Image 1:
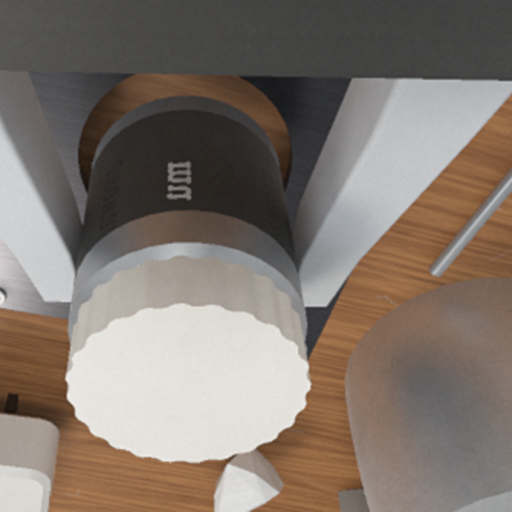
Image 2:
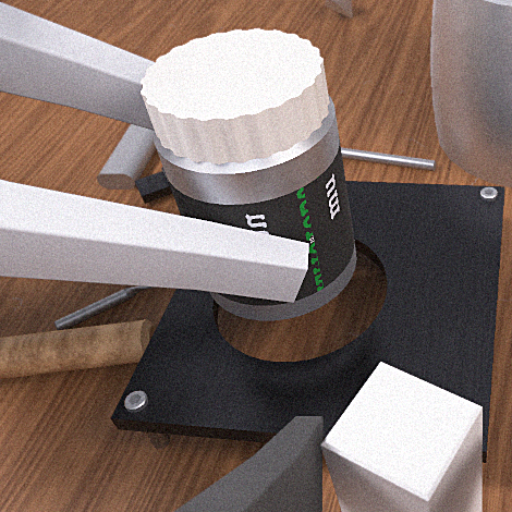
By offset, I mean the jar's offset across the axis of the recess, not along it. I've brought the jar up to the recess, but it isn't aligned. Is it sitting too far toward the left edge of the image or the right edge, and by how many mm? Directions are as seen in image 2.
The left edge, 3.3 mm
